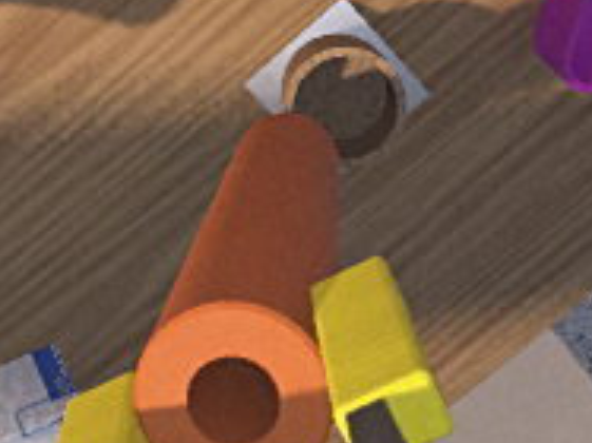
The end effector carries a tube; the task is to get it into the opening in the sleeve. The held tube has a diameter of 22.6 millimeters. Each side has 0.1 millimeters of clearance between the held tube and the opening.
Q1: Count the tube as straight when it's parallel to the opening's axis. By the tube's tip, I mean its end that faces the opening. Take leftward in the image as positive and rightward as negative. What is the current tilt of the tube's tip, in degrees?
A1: -3.9°
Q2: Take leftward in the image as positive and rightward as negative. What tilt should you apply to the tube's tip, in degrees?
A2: 3.9°
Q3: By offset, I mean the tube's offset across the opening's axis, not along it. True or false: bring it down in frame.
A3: False
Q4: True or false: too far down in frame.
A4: True
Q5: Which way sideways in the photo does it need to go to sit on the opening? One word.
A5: right
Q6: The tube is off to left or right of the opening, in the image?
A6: Left
